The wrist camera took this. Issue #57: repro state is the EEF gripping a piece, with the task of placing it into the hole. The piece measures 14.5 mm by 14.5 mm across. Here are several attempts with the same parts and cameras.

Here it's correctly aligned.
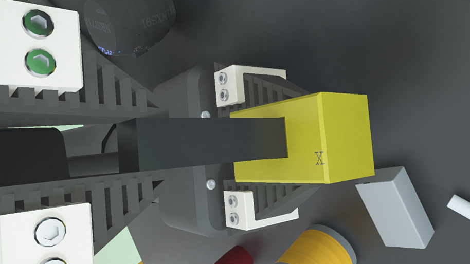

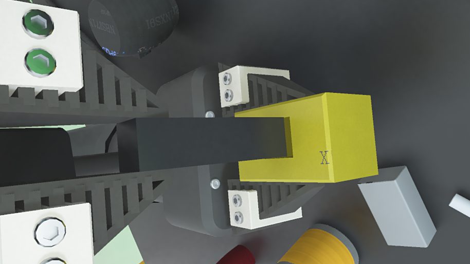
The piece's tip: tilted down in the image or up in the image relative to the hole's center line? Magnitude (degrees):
0 degrees
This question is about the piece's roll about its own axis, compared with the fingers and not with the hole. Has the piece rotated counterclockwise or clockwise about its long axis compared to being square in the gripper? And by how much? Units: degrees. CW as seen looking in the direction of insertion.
0 degrees
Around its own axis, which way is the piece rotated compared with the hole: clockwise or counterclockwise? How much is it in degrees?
0 degrees
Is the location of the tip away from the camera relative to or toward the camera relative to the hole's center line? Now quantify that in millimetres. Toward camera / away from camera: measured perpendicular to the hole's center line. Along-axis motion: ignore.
0.2 mm toward
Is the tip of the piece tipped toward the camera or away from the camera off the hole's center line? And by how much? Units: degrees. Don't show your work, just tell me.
0 degrees

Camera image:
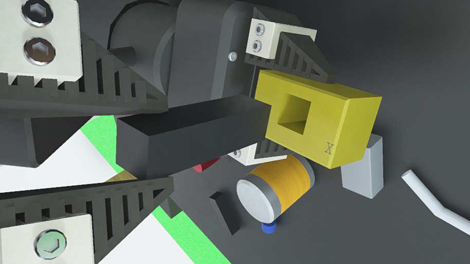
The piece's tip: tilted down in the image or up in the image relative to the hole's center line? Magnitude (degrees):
6 degrees up
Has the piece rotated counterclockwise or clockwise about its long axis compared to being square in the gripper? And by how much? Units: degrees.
27 degrees clockwise
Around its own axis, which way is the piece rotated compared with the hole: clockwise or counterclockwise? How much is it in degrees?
2 degrees clockwise
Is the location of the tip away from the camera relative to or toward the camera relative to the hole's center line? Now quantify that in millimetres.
0.0 mm
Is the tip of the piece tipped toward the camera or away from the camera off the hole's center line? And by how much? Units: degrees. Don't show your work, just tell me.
6 degrees away

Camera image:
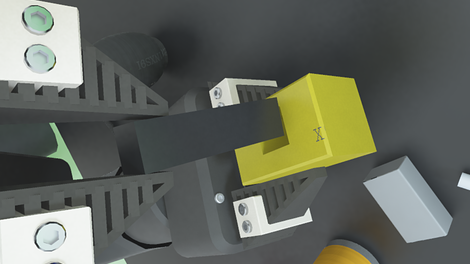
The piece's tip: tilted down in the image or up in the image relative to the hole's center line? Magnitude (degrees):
9 degrees up
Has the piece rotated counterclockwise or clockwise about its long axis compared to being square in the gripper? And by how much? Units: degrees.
0 degrees
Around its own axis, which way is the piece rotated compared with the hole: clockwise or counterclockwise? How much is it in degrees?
13 degrees clockwise
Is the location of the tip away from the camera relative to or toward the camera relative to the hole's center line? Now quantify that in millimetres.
1.5 mm toward
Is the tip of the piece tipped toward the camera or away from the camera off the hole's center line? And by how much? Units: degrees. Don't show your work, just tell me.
2 degrees away

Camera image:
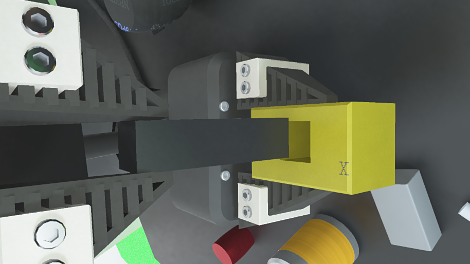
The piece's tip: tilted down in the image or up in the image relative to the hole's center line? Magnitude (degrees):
0 degrees
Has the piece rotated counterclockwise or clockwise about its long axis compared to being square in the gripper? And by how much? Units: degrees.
7 degrees clockwise
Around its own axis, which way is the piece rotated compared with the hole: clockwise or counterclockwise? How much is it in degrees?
1 degree clockwise
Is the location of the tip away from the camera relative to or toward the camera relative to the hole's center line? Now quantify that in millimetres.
4.4 mm away
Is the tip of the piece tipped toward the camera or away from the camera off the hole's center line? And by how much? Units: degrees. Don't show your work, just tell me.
2 degrees toward
